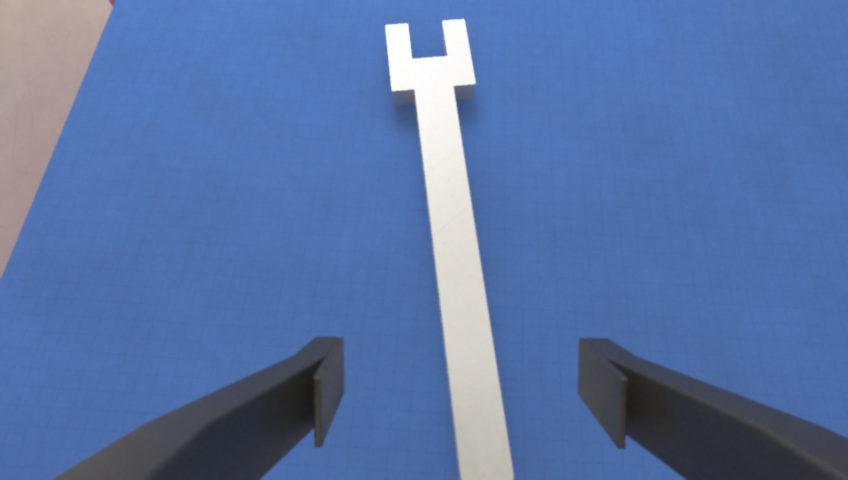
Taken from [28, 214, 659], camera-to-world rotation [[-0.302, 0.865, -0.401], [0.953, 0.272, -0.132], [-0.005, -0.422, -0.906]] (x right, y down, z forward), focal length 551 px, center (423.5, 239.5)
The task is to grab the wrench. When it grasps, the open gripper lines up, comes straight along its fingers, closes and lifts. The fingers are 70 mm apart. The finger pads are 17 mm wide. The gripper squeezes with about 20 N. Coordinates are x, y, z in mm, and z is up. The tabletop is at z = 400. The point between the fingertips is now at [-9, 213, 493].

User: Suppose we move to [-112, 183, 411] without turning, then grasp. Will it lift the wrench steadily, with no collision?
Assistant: Yes.

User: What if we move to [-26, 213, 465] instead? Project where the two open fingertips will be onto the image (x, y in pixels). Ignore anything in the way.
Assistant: [369, 336] and [565, 337]

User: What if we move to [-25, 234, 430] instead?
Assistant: [425, 376] and [597, 377]

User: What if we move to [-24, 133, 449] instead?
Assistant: [185, 293] and [359, 294]

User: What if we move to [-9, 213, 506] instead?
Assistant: [337, 354] and [589, 355]
